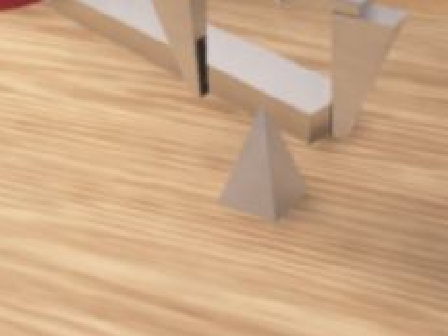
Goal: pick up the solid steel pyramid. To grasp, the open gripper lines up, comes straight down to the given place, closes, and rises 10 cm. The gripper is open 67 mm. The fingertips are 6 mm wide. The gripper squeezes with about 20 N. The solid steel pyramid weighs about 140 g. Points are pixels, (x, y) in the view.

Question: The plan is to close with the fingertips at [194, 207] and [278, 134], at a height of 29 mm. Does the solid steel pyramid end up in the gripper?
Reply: Yes.
